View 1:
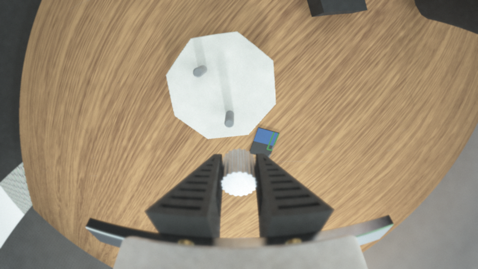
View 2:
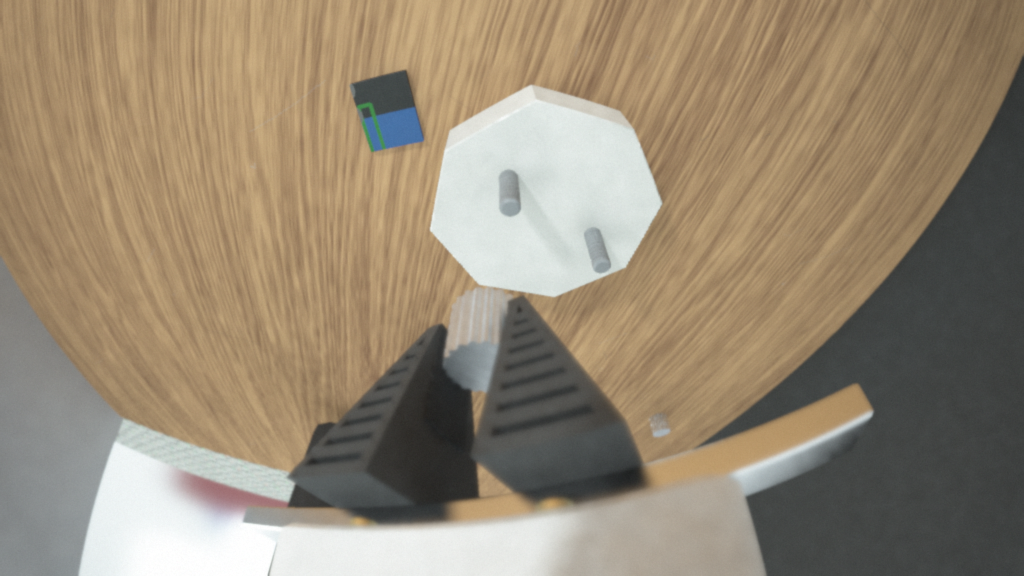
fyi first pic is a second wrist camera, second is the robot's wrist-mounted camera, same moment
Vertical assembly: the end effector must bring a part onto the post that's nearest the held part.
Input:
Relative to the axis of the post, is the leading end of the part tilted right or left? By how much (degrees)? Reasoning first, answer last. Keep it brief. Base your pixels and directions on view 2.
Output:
Leading end at (486, 314)
10 mm back along its center line: (484, 343)
If it were straight, that would be at (486, 346)
The difference has a component of 1.6 px left
At about 4.28 px/mm, that's 1.6 / 4.28 = 0.4 mm
Its rear end leans asin(0.4 / 10) = 2° that way, so its leading end points right
Final answer: Right, 2°
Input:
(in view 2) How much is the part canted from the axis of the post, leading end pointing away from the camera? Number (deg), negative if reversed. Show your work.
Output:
If it were straight, the part would be seen about 49° from end-on
It's seen about 42° from end-on
Its rear end leans 49 - 42 = 7° toward the camera, so its leading end points away from the camera
Final answer: +7
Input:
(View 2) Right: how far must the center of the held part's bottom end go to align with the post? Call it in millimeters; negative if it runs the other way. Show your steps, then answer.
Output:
Leading end at (486, 314), post at (510, 209)
Gap along the axis ≈ 47.0 mm
Pushed straight on, it lands at (488, 209)
Its miss has a component of 21.7 px left
Scale that way ≈ 2.95 px/mm
Offset = 21.7 / 2.95 = 7.4 mm
Final answer: +7.4
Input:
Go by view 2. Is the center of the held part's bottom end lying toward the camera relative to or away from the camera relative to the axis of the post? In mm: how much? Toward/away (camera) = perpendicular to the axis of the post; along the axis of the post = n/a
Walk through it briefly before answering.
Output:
View 2: leading end at (486, 314), post at (510, 209)
View 1: leading end at (238, 161), post at (229, 123)
Let g be the gap along the axis, d the offset away from view 2's camera, and s the offset to the right in view 2
s ≈ -7.4 mm
In view 2 it looks 25.6 mm out along the axis: 0.56 g + 0.83 d + 0.04 s = 25.6
In view 1 it looks 20.2 mm out along the axis: 0.38 g - 0.88 d - 0.29 s = 20.2
Solving: g = 46.7 mm, d = -0.3 mm
Final answer: Toward, 0.3 mm
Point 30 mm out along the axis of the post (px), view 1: (227, 141)
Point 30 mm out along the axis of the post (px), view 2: (513, 268)
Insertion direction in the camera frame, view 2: [-0.04, -0.71, 0.71]
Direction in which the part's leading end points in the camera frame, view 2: [0.00, -0.62, 0.78]
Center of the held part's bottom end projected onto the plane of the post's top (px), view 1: (237, 127)
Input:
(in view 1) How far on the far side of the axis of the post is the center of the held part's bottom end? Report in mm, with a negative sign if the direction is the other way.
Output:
+3.0
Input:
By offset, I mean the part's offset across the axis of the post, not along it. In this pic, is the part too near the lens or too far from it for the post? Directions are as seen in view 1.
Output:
Too far
